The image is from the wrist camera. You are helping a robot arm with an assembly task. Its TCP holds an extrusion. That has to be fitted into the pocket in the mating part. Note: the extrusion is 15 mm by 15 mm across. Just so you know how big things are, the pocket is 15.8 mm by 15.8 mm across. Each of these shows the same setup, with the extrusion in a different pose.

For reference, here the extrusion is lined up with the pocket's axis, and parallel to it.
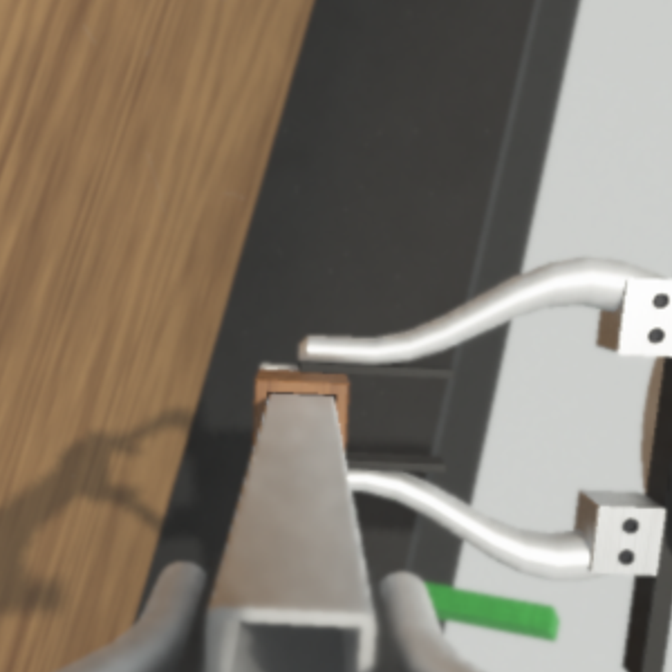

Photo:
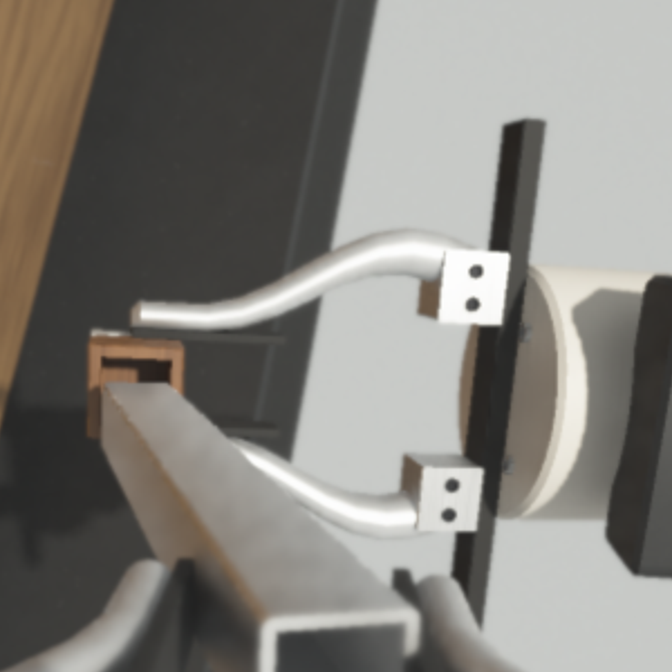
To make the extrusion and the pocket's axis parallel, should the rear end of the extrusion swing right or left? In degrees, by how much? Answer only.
7° left

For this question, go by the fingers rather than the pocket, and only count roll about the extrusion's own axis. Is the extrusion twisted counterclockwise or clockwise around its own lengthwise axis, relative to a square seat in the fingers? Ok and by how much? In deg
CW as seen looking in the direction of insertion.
0°

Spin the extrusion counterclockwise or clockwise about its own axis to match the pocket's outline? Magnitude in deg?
1° clockwise

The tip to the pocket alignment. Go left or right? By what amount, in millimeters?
0 mm

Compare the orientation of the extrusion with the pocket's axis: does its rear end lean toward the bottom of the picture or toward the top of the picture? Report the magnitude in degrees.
0°

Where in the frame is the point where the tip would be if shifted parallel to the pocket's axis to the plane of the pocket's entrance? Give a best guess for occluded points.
(135, 412)

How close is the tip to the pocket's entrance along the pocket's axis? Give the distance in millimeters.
Can't tell exactly from nearly end-on: roughly 0 to 13 mm. A side view would help.

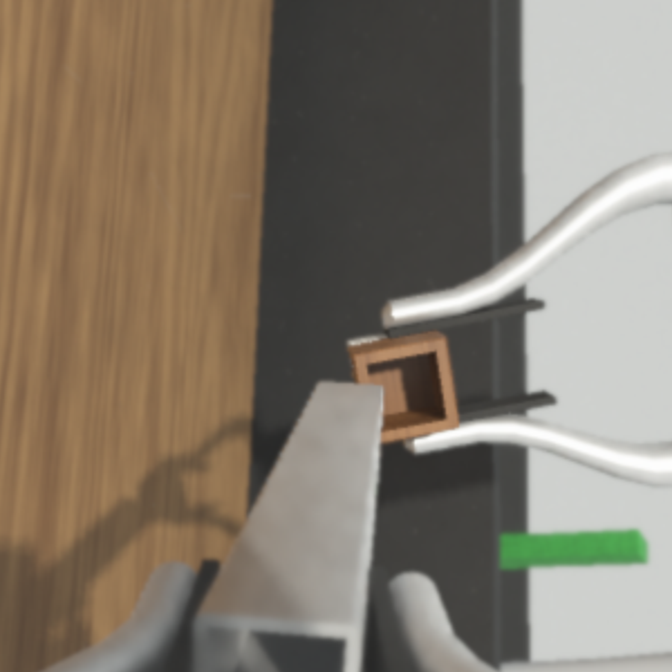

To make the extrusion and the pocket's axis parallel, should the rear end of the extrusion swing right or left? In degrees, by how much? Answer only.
5° right

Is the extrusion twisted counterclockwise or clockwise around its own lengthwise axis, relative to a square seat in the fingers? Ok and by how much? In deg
0°

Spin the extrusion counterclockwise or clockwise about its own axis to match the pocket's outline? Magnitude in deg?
13° counterclockwise

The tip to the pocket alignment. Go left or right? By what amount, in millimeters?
13 mm right

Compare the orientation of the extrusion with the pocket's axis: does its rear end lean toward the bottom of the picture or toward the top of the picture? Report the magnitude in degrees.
1° down

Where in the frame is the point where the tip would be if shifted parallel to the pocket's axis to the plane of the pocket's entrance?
(348, 415)

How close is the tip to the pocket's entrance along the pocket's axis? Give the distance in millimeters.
Can't tell exactly from nearly end-on: roughly 0 to 9 mm. A side view would help.

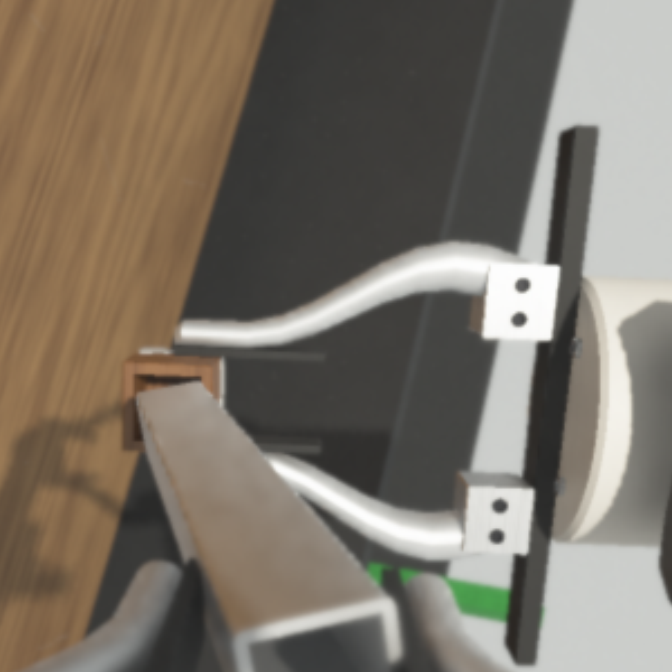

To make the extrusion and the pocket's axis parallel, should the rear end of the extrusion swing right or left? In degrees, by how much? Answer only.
13° left

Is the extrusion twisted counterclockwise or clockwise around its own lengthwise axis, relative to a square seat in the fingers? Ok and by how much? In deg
11° counterclockwise

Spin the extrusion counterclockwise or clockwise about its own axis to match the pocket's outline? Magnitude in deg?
11° clockwise

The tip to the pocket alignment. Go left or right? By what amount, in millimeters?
3 mm left

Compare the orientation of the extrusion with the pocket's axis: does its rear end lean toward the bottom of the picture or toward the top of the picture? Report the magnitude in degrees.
1° down

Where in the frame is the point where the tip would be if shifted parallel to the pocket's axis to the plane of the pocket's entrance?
(179, 413)

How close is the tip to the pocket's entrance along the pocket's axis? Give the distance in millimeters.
Can't tell exactly from nearly end-on: roughly 0 to 17 mm. A side view would help.

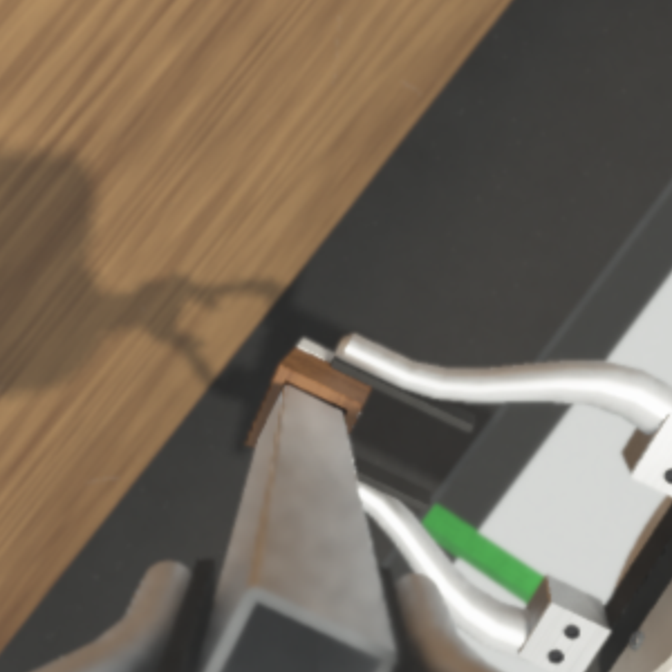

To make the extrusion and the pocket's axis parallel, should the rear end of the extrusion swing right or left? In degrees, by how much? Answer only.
10° left

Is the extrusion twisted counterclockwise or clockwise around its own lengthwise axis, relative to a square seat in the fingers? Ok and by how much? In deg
24° clockwise

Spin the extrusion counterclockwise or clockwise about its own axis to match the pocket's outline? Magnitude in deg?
2° counterclockwise

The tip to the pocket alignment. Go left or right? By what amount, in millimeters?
0 mm

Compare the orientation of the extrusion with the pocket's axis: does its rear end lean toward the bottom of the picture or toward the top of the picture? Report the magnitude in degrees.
6° up

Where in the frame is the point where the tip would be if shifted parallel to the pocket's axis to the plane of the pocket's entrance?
(303, 423)

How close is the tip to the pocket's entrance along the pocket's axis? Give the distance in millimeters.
4 mm

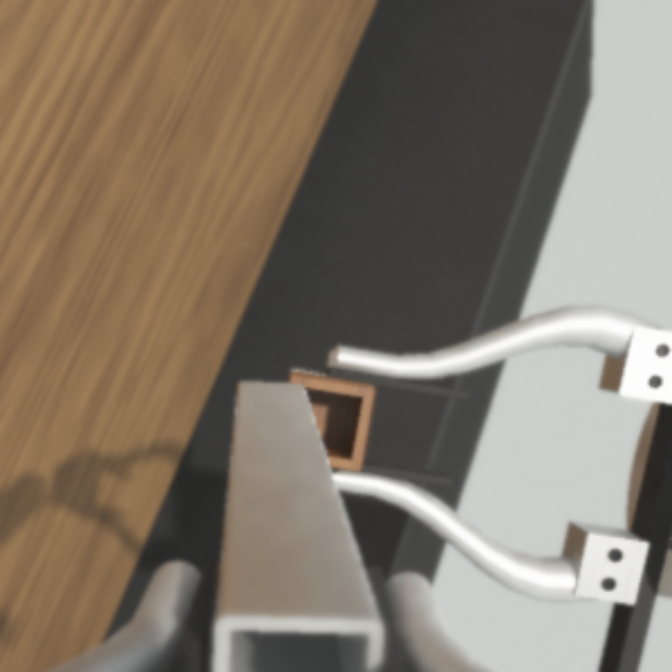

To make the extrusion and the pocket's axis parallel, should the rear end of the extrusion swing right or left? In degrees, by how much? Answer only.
2° left

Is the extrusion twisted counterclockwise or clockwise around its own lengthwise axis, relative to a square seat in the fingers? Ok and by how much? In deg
0°

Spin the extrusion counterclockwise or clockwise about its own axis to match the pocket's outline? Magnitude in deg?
7° clockwise

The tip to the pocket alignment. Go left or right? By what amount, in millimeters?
13 mm right

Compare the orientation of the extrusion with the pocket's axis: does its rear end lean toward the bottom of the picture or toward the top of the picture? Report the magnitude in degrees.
6° down

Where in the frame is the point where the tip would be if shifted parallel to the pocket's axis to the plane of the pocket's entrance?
(272, 409)

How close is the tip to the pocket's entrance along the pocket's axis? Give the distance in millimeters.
Can't tell exactly from nearly end-on: roughly 2 to 27 mm. A side view would help.

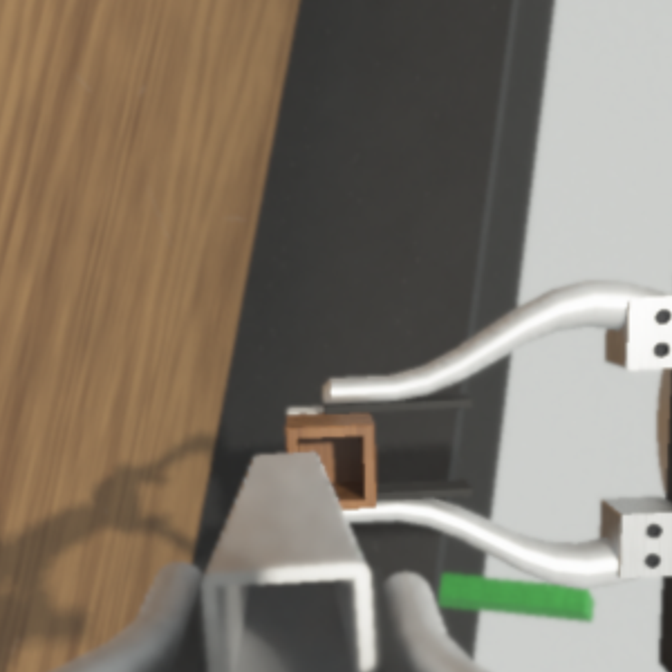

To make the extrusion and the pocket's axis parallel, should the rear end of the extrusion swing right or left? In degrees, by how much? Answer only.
1° left

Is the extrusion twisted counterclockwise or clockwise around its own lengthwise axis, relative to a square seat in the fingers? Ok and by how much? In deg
6° counterclockwise

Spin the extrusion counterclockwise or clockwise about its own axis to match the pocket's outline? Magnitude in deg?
1° clockwise

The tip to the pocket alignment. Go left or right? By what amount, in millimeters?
10 mm right

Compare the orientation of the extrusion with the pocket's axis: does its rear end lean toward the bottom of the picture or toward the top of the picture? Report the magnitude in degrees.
7° up

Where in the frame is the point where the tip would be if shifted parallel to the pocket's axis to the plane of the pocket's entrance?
(288, 475)

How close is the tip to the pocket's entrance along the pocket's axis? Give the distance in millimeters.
Can't tell exactly from nearly end-on: roughly 0 to 19 mm. A side view would help.

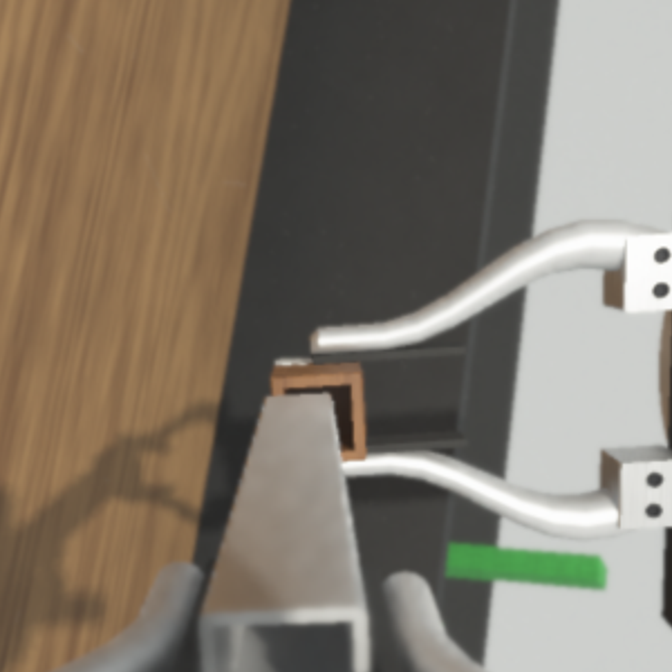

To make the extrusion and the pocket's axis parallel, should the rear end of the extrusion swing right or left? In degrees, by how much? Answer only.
1° left

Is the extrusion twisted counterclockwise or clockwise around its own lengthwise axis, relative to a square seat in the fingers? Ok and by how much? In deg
5° counterclockwise

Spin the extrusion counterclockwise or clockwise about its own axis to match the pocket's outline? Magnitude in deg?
1° counterclockwise

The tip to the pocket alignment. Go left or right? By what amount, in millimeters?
4 mm right

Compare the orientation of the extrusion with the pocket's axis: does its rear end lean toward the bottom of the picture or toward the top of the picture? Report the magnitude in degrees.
1° up

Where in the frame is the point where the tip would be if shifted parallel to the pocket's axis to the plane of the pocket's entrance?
(300, 422)

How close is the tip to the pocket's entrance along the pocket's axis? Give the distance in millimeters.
Can't tell exactly from nearly end-on: roughly 0 to 14 mm. A side view would help.
